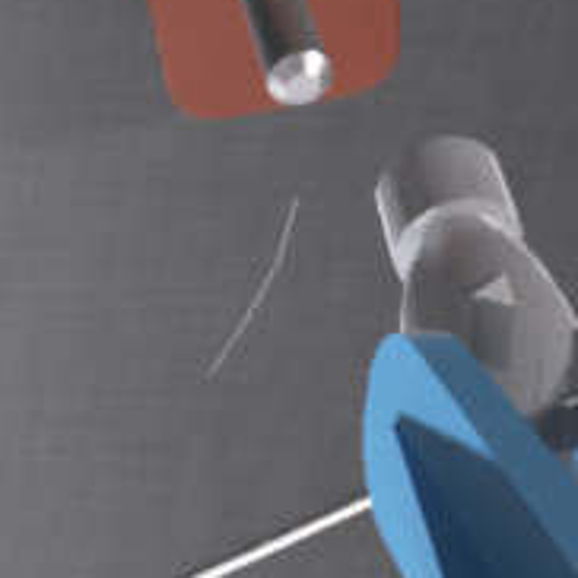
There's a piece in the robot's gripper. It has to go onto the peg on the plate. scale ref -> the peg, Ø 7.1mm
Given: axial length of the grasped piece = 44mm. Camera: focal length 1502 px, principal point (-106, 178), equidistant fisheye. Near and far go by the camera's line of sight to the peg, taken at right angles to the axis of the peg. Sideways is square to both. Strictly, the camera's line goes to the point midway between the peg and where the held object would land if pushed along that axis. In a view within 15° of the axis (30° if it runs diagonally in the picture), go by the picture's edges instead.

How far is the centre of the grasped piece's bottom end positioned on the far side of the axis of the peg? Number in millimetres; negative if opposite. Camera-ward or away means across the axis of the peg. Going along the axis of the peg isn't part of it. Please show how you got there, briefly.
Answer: Leading end at (437, 184), peg at (303, 88)
Gap along the axis ≈ 11.7 mm
Pushed straight on, it lands at (408, 111)
Its miss has a component of 59.8 px away from the camera
Scale that way ≈ 7.06 px/mm
Offset = 59.8 / 7.06 = 8.5 mm
=> 8.5
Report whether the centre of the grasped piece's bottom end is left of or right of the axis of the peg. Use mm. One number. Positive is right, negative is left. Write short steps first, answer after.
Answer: Leading end at (437, 184), peg at (303, 88)
Gap along the axis ≈ 11.7 mm
Pushed straight on, it lands at (408, 111)
Its miss has a component of 89.5 px right
Scale that way ≈ 9.32 px/mm
Offset = 89.5 / 9.32 = 9.6 mm
=> 9.6
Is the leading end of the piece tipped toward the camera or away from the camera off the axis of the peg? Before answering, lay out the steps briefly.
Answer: Leading end at (437, 184)
20 mm back along its center line: (483, 326)
If it were straight, that would be at (493, 328)
The difference has a component of 4.6 px toward the camera
At about 6.71 px/mm, that's 4.6 / 6.71 = 0.7 mm
Its rear end leans asin(0.7 / 20) = 2° that way, so its leading end points away from the camera
=> away
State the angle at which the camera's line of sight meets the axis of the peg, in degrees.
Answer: 41°
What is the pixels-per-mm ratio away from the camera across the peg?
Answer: 7.3
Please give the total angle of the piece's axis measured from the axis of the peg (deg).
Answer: 3°
